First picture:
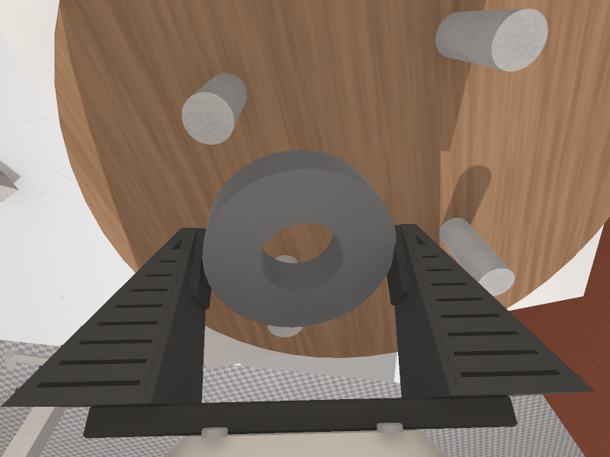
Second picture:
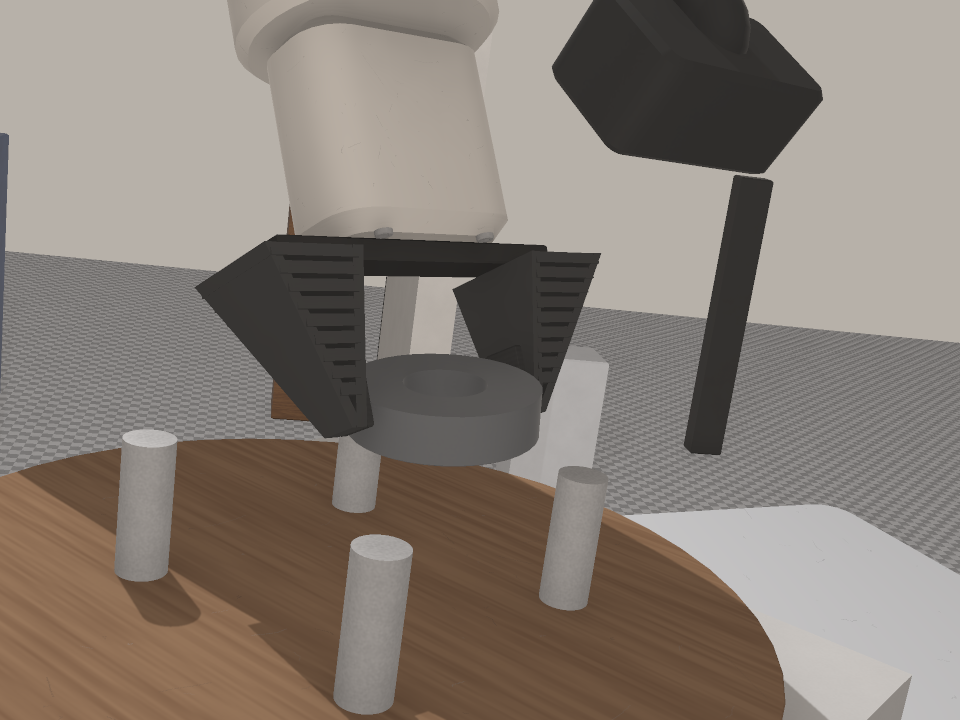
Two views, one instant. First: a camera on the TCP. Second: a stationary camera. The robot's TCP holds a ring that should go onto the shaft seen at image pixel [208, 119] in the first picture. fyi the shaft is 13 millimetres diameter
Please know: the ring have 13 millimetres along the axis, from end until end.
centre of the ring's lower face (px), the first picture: (296, 233)
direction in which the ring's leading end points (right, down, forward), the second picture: [-0.06, 0.95, 0.30]
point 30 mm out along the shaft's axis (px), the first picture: (176, 162)
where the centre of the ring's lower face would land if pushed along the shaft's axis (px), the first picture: (296, 226)

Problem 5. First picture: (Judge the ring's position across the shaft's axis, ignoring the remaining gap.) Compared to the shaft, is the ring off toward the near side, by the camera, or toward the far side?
Toward the far side, 27 mm.

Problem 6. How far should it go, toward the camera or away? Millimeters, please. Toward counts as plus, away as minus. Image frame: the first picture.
+27 mm
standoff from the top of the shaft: 4 mm
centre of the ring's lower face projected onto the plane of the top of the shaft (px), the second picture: (441, 442)
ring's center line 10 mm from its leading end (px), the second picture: (444, 393)
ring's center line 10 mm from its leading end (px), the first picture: (301, 252)
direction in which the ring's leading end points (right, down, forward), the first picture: [-0.14, -0.53, 0.84]
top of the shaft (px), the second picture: (583, 474)
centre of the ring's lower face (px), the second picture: (442, 429)
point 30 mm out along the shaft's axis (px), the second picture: (601, 363)

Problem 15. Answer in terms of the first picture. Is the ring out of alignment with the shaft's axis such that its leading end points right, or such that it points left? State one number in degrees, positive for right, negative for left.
-5

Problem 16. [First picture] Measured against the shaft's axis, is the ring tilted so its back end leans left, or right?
right
